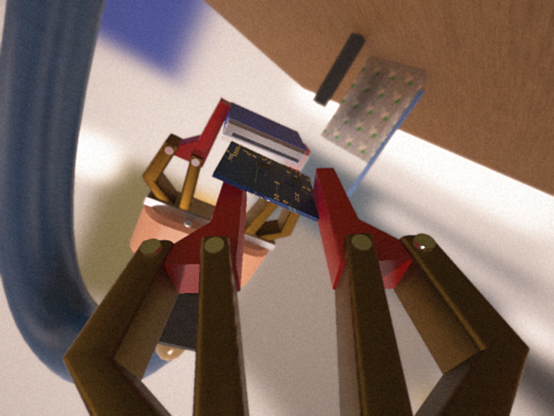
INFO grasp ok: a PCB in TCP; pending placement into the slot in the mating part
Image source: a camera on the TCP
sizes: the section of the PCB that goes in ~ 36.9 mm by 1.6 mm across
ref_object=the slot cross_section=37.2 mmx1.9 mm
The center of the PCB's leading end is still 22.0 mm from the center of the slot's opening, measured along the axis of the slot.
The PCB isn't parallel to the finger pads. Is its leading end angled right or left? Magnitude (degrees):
3° right
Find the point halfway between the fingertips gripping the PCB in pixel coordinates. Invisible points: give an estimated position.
(279, 183)
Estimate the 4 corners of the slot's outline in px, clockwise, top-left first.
(232, 132), (300, 160), (298, 163), (231, 135)
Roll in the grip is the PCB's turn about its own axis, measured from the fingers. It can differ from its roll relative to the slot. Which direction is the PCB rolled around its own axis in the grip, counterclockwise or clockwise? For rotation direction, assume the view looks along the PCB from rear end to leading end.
clockwise
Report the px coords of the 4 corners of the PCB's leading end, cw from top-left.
(231, 140), (310, 177), (308, 180), (230, 143)
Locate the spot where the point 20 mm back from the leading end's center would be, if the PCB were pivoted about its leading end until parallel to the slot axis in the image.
(276, 185)
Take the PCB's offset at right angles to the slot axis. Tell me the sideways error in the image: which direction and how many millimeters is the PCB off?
Right, 1 mm
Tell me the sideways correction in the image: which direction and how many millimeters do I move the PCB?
Left, 1 mm
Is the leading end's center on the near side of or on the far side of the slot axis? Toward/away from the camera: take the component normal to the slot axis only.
near side
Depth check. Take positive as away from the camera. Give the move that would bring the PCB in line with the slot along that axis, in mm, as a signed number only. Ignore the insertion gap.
+4
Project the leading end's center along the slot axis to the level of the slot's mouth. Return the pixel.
(267, 141)
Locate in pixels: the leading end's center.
(271, 160)
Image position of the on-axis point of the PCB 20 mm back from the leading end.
(269, 181)
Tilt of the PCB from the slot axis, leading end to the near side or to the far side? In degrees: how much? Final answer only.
6° to the far side
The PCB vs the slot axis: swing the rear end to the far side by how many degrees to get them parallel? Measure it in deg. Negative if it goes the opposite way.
6
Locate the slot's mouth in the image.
(267, 148)
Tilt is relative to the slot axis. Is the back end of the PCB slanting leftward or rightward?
It slants leftward.
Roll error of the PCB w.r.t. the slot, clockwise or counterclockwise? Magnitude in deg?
0°
